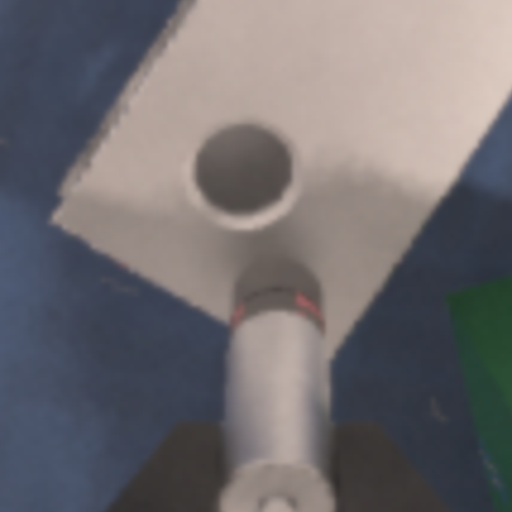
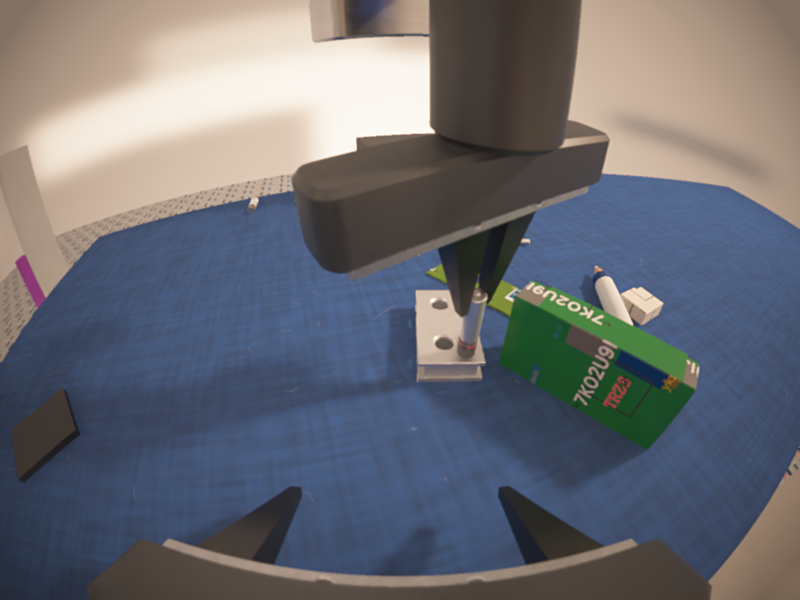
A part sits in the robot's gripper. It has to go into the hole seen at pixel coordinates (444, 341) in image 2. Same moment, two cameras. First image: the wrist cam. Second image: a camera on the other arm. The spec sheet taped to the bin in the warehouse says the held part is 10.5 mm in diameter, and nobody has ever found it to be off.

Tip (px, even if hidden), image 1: [277, 295]
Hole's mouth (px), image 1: [243, 173]
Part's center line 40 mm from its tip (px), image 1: [277, 483]
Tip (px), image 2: [465, 351]
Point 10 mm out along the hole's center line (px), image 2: [445, 329]
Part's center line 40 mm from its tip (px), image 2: [475, 300]
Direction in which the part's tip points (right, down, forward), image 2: [0.02, 0.73, 0.69]
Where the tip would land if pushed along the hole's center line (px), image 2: [465, 354]
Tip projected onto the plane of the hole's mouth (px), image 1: [276, 290]

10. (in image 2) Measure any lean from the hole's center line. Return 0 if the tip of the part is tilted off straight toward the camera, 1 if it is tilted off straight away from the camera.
1

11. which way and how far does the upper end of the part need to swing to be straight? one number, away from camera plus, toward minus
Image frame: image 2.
+8°

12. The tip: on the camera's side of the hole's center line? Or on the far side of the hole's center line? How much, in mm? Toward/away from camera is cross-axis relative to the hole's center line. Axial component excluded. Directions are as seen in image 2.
Camera's side, 8.1 mm

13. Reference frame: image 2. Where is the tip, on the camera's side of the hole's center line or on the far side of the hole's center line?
Camera's side

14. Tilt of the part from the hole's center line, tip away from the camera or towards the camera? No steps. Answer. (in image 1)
Towards

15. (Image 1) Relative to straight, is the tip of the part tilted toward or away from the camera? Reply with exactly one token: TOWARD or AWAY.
TOWARD
